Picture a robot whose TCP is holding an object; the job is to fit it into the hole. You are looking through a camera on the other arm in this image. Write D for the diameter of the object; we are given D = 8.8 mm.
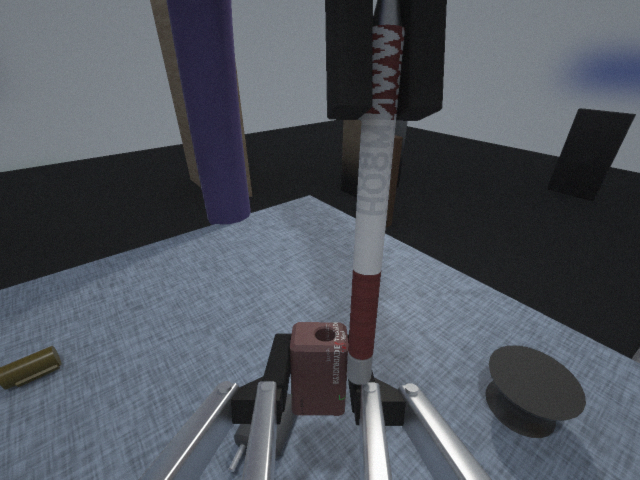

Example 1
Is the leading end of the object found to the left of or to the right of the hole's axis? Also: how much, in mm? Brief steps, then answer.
Leading end at (358, 377), hole at (325, 333)
Gap along the axis ≈ 3.2 mm
Pushed straight in, it lands at (358, 383)
Its miss has a component of 34.7 px to the right
Scale that way ≈ 2.44 px/mm
Offset = 34.7 / 2.44 = 14.2 mm
Answer: 14.2 mm right
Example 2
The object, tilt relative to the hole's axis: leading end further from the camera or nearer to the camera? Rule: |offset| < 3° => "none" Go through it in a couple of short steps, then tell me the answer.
Leading end at (358, 377)
50 mm back along its center line: (368, 251)
If it were straight, that would be at (368, 251)
The difference has a component of 0.0 px further from the camera
At about 1.32 px/mm, that's 0.0 / 1.32 = 0.0 mm
Its back end leans asin(0.0 / 50) = 0° that way
Answer: none
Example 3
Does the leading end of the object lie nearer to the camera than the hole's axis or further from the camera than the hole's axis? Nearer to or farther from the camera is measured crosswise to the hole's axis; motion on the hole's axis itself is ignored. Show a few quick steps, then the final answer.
Leading end at (358, 377), hole at (325, 333)
Gap along the axis ≈ 3.2 mm
Pushed straight in, it lands at (358, 383)
Its miss has a component of 47.2 px nearer to the camera
Scale that way ≈ 1.72 px/mm
Offset = 47.2 / 1.72 = 27.4 mm
Answer: nearer
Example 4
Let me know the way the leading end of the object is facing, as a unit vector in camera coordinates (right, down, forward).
[-0.02, 0.92, 0.38]
